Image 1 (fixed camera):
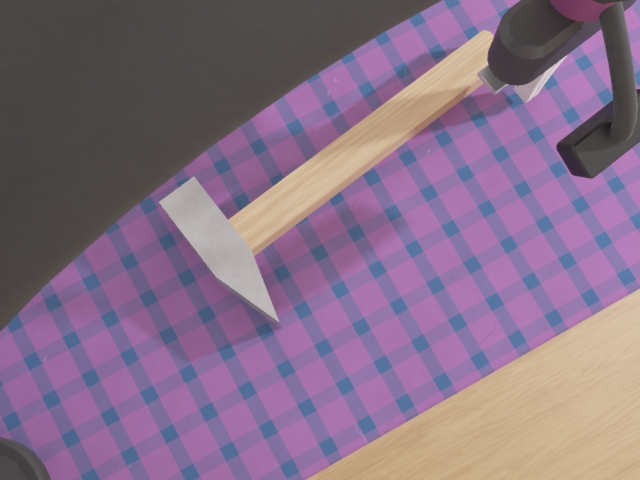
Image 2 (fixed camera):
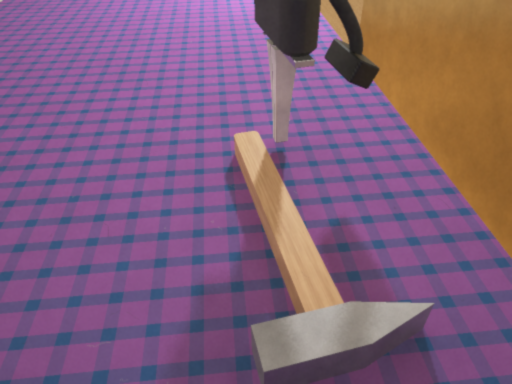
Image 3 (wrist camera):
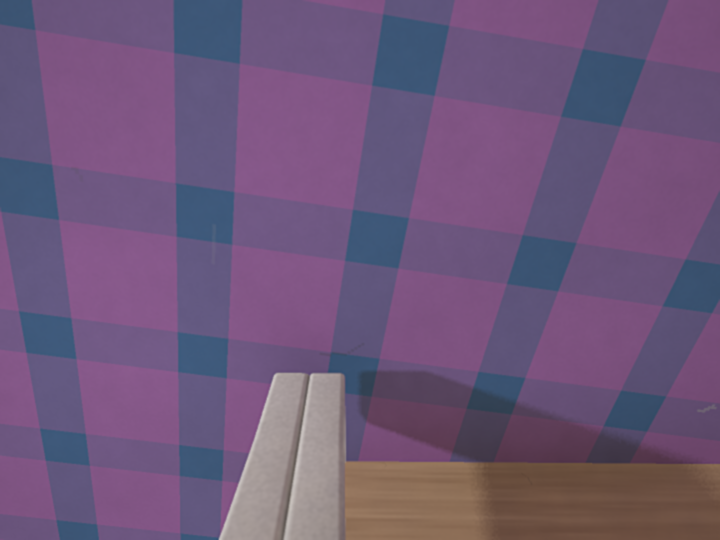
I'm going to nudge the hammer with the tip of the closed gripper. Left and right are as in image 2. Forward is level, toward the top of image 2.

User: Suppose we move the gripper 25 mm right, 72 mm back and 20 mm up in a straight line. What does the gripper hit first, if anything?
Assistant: Nothing
